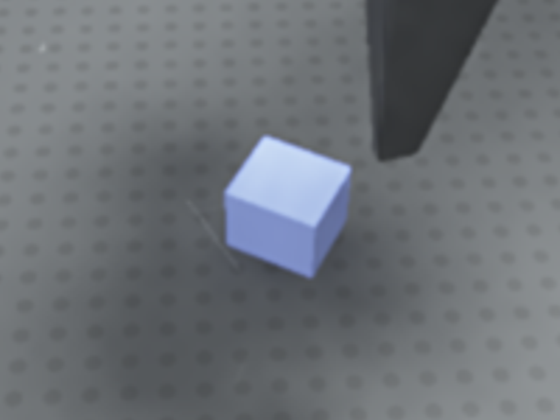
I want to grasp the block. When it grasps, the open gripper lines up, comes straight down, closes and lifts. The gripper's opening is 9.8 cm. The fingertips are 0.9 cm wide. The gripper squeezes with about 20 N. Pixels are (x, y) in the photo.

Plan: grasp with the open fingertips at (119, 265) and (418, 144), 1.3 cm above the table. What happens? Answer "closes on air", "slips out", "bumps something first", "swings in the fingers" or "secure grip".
secure grip
